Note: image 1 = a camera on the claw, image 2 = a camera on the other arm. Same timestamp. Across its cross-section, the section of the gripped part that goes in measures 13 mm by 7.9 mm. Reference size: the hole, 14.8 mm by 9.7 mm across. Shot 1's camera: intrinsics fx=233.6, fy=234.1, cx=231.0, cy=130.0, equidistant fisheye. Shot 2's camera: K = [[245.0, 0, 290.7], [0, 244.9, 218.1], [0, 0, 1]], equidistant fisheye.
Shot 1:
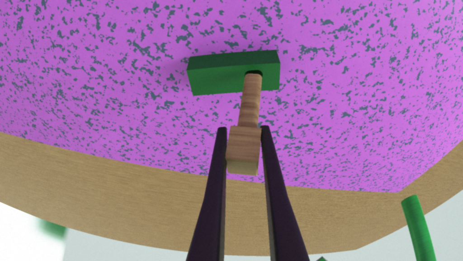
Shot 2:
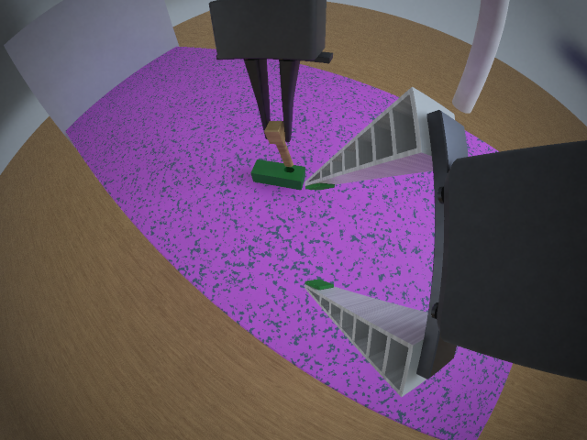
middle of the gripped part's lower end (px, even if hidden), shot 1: (253, 77)
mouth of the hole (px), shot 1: (253, 75)
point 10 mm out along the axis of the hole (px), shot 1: (254, 82)
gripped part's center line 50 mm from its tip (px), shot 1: (246, 130)
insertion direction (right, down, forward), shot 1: [0.00, -0.75, 0.66]
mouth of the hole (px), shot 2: (289, 169)
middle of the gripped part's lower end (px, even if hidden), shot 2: (289, 164)
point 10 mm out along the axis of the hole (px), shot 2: (288, 165)
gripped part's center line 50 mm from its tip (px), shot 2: (279, 140)
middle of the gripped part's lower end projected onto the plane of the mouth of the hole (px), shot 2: (289, 167)
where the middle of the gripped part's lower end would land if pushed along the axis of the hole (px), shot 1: (252, 71)
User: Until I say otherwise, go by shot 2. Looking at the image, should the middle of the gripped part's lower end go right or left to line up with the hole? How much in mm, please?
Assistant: left, 0.7 mm
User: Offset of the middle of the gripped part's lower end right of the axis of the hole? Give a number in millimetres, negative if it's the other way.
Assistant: 0.7
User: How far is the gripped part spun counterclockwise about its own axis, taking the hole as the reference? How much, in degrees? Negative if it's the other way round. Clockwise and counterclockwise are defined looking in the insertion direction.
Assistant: -2
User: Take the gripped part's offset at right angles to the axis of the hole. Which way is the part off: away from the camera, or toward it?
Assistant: away
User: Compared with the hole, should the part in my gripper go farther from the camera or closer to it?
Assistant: It should go closer to the camera.
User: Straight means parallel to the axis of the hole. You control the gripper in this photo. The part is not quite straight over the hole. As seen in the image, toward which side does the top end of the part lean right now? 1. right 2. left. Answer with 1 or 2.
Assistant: 2
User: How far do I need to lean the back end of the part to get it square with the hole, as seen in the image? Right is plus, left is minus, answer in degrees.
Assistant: 10°
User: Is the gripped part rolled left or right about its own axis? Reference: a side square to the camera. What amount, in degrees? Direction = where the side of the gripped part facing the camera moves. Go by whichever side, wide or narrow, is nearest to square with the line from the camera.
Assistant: Unclear from this view: somewhere between 38° left and 4° left. A closer look or another angle would help.
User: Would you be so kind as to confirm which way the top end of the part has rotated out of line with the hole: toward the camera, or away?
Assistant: Toward
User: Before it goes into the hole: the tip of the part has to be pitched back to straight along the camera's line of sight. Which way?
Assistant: Toward the lens
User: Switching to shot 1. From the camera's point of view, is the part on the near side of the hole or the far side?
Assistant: The near side.
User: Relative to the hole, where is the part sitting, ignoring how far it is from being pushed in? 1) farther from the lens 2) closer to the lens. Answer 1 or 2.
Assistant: 2
